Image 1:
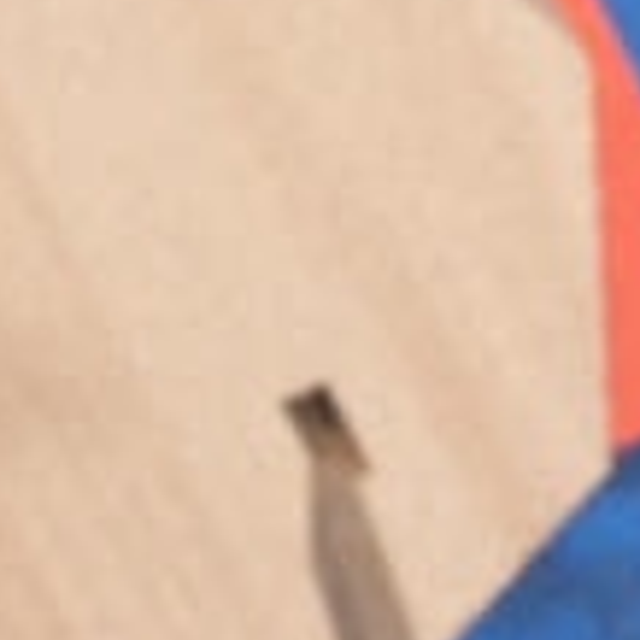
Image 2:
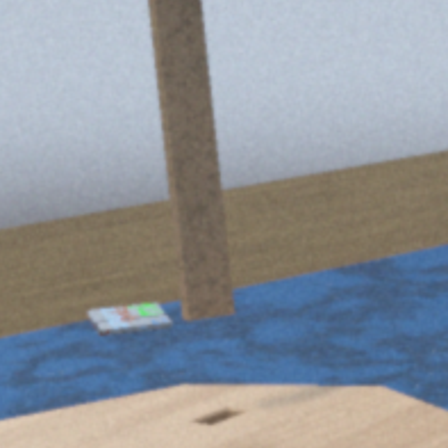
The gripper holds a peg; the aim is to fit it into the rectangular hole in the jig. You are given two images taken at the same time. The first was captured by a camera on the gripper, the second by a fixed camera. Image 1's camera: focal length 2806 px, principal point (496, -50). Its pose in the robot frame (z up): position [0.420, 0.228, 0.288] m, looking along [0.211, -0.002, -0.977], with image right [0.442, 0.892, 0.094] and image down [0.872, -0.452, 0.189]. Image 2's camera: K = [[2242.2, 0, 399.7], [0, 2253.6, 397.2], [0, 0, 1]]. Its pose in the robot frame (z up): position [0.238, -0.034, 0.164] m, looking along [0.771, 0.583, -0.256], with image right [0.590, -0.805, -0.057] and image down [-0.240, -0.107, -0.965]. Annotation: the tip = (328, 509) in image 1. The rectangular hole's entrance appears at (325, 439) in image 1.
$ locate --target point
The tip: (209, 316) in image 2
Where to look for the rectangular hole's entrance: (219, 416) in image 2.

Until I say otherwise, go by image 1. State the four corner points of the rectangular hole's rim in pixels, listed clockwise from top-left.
(278, 405), (324, 382), (372, 472), (326, 495)
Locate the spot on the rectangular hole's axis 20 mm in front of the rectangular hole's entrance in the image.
(335, 535)
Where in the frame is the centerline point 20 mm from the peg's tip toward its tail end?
(368, 622)
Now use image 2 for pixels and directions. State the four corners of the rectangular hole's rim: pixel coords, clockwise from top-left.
(191, 421), (227, 407), (247, 410), (211, 424)
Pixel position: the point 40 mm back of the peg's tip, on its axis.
(181, 59)
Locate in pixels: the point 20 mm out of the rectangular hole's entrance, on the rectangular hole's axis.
(209, 292)
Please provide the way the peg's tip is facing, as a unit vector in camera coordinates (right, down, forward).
[0.09, 0.98, 0.16]
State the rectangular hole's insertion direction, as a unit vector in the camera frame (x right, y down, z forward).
[0.06, 0.96, 0.26]
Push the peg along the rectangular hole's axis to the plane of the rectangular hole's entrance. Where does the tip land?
(217, 417)
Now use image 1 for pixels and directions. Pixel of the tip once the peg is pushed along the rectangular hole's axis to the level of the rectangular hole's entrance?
(321, 432)
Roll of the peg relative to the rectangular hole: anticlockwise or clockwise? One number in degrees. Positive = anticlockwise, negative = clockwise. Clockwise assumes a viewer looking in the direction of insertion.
-26
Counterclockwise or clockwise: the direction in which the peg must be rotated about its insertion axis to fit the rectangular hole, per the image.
counterclockwise
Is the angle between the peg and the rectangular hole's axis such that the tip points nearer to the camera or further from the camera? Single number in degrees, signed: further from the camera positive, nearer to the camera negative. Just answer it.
-1
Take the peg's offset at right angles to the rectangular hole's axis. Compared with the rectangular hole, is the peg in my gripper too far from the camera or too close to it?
It's too close to the camera.
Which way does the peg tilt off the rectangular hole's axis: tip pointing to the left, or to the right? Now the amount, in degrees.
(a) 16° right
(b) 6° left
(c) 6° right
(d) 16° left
b
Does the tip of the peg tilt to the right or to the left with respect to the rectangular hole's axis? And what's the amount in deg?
left, 6°
